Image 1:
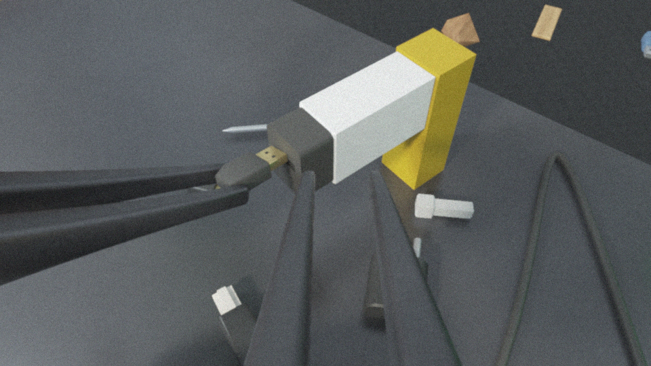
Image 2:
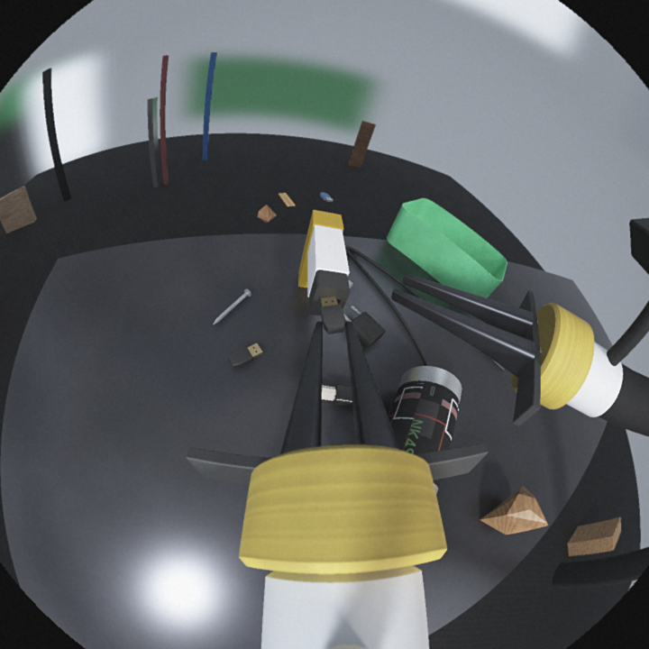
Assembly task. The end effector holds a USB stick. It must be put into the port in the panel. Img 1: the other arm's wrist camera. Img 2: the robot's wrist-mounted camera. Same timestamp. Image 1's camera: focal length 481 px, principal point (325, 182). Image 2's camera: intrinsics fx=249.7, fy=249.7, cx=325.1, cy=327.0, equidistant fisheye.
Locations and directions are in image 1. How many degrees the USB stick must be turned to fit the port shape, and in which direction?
13.6° clockwise
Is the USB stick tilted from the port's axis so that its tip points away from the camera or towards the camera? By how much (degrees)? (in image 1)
away, 8.4°
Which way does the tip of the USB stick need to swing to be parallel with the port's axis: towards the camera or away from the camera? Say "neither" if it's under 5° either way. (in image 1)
towards
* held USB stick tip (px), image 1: (279, 153)
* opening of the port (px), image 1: (287, 161)
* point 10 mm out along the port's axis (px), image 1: (270, 171)
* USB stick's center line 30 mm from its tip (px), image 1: (229, 181)
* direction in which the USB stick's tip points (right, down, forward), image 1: [0.72, -0.47, 0.52]
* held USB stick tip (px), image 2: (328, 298)
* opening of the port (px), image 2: (332, 300)
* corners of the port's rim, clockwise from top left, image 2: (326, 297), (341, 299), (339, 303), (324, 301)
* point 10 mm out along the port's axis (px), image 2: (333, 310)
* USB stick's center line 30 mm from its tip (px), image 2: (335, 326)
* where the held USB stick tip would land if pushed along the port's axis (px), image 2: (328, 298)
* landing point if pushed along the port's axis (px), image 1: (281, 152)
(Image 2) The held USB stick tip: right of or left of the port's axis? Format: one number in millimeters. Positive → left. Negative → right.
4
